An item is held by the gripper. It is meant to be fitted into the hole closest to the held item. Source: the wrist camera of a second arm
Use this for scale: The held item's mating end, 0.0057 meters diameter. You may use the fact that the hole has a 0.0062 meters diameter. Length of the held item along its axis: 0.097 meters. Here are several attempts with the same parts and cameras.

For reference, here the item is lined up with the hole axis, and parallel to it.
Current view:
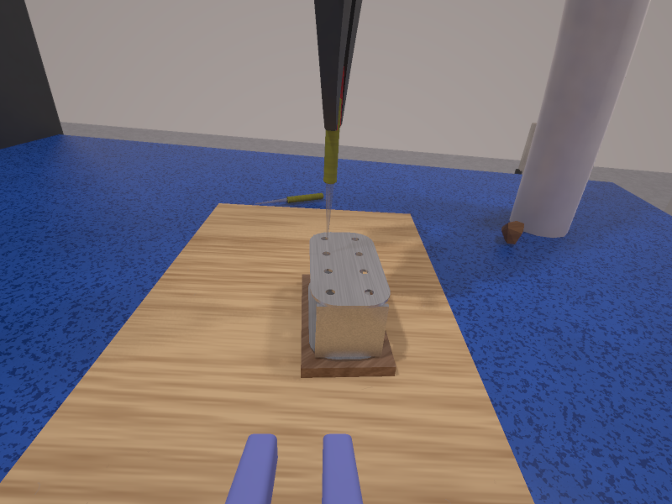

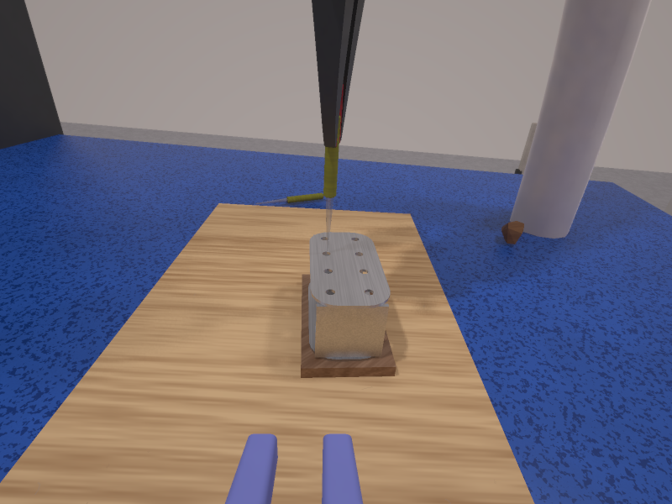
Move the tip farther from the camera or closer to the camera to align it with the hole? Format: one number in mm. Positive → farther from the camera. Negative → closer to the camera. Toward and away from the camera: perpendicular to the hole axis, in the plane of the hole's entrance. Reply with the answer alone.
-1.2
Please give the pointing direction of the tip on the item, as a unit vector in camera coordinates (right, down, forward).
[-0.05, 0.86, 0.51]

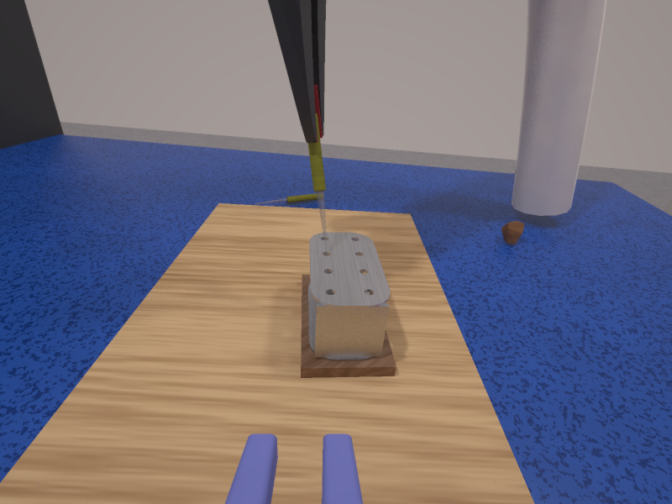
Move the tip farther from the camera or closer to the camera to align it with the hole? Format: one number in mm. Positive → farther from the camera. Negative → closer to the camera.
0.0
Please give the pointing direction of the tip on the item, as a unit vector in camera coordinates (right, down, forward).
[0.11, 0.97, 0.20]

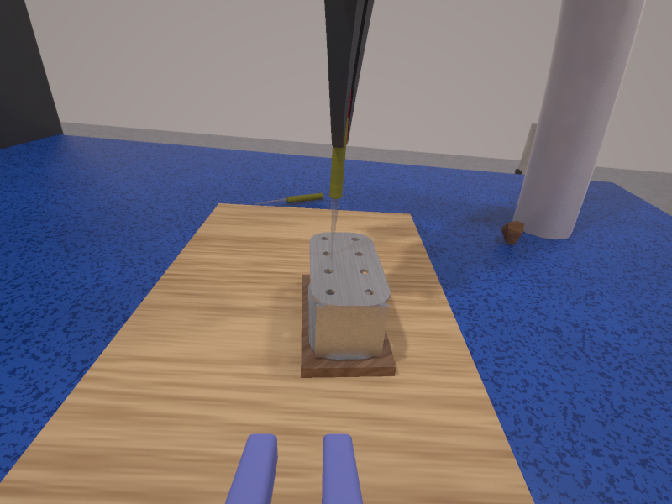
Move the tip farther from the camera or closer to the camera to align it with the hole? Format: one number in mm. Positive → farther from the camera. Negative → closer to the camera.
0.6
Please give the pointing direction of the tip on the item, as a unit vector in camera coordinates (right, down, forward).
[-0.07, 0.90, 0.42]

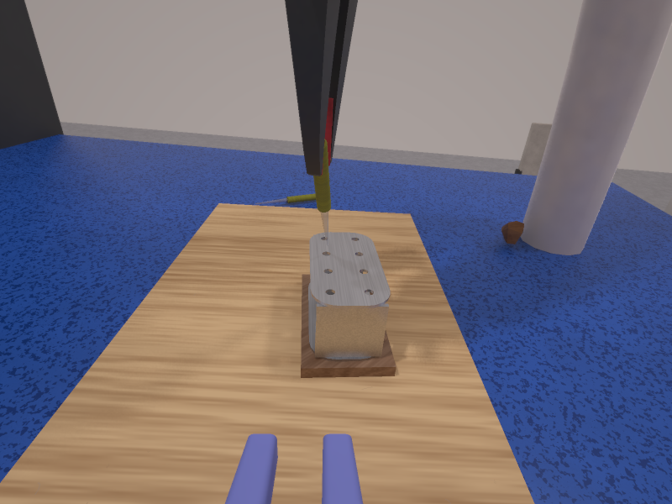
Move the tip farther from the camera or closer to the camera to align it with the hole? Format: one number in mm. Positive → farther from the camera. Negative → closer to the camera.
2.7
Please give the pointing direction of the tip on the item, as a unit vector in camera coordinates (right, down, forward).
[0.03, 0.52, 0.85]

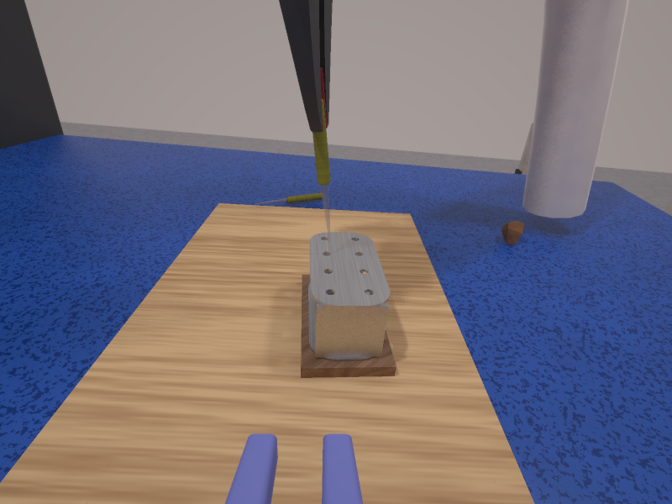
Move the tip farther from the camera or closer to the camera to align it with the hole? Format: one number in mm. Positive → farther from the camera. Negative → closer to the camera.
0.4
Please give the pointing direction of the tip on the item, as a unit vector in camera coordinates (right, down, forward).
[0.08, 0.89, 0.45]
